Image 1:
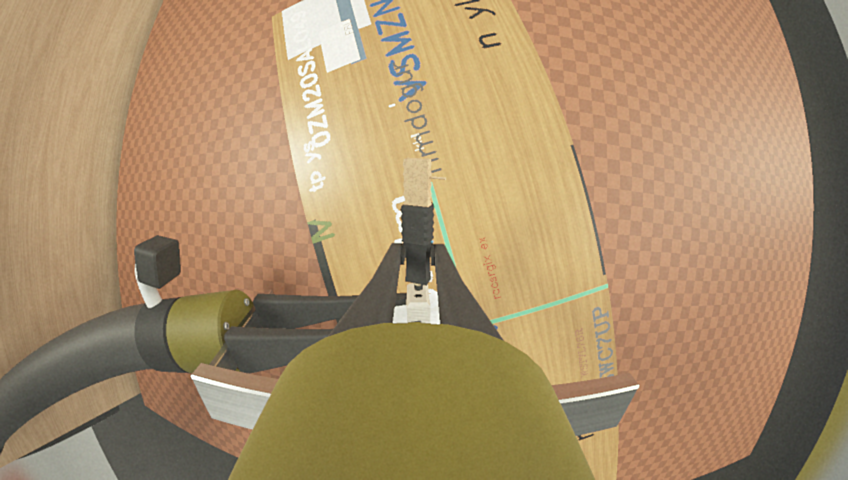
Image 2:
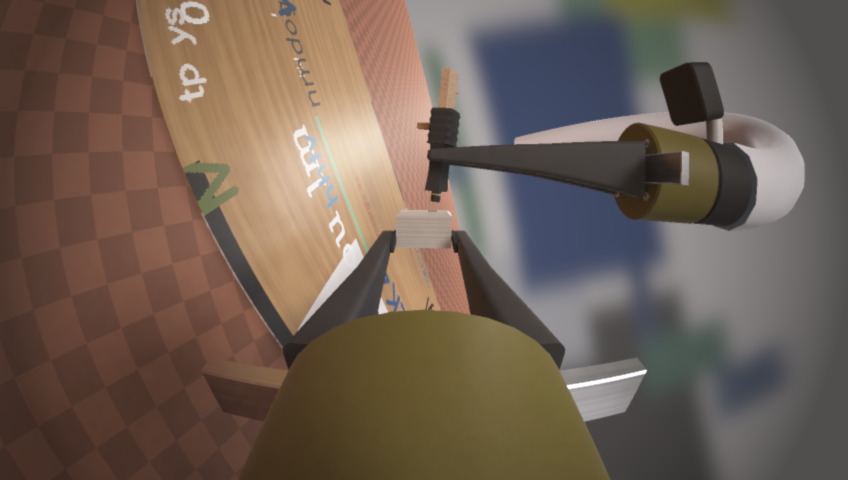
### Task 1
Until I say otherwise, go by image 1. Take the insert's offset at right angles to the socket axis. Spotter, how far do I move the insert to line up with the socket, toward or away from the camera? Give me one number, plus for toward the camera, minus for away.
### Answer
-1.3 mm
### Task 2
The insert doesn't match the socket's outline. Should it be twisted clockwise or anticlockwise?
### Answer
anticlockwise
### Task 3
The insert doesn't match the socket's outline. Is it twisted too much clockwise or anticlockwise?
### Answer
clockwise
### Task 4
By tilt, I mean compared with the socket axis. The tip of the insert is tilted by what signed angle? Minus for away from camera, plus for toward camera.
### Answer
-6°
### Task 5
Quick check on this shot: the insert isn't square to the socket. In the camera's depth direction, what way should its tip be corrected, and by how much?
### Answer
Toward the camera, 6°
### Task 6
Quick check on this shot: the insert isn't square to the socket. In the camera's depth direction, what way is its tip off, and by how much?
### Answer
Away from the camera, 6°
